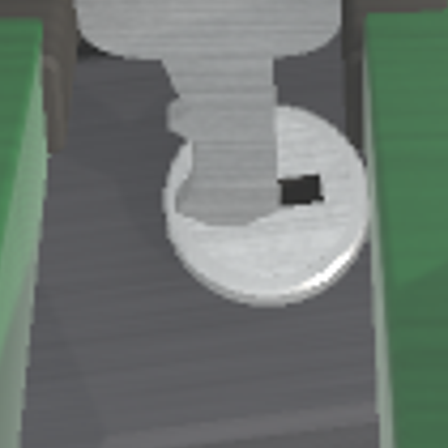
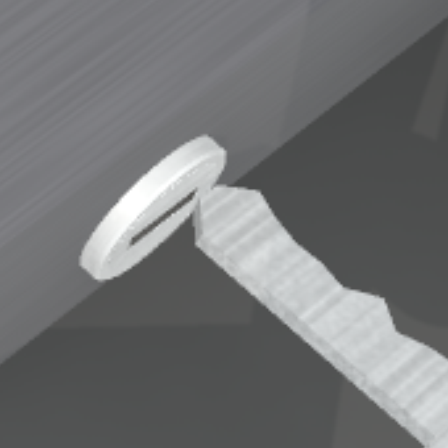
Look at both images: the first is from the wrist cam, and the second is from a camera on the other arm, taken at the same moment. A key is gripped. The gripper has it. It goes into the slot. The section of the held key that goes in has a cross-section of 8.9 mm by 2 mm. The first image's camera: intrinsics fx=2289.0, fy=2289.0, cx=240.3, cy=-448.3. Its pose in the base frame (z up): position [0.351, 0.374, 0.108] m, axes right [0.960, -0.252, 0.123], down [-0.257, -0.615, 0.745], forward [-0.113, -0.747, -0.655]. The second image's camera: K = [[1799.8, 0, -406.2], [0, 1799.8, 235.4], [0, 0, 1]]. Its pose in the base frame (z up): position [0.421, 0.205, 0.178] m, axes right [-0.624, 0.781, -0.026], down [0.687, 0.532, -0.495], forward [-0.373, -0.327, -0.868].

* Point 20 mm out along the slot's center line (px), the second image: (316, 358)
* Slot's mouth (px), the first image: (267, 194)
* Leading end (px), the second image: (205, 197)
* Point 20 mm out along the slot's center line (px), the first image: (264, 83)
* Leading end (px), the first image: (227, 215)
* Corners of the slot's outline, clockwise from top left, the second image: (131, 237), (199, 185), (192, 199), (125, 250)
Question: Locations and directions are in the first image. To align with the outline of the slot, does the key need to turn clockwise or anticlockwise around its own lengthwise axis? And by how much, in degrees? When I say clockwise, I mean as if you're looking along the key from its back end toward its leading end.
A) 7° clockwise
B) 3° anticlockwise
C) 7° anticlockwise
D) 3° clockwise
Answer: C
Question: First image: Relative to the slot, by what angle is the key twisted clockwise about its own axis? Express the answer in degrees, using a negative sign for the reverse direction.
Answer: 7
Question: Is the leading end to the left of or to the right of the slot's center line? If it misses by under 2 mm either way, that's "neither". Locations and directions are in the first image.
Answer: Left
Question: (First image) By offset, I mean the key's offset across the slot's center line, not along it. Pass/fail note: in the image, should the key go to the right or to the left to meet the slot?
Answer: To the right
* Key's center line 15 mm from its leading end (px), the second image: (323, 299)
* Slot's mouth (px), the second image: (162, 218)
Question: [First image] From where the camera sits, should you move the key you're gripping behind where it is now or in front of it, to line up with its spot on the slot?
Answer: Behind
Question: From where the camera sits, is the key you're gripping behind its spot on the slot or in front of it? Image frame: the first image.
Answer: In front
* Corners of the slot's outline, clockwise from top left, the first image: (210, 187), (319, 173), (324, 202), (214, 216)
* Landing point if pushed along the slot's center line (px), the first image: (227, 223)
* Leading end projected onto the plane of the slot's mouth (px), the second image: (193, 187)
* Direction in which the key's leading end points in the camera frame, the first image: [0.03, 0.65, 0.76]
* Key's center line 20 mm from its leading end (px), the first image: (218, 107)
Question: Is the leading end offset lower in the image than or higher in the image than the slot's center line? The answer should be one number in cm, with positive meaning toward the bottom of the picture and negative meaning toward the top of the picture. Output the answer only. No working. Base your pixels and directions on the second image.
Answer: -0.43
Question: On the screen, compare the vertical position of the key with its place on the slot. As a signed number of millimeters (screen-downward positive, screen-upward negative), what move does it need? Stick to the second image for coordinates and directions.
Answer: +4.3 mm
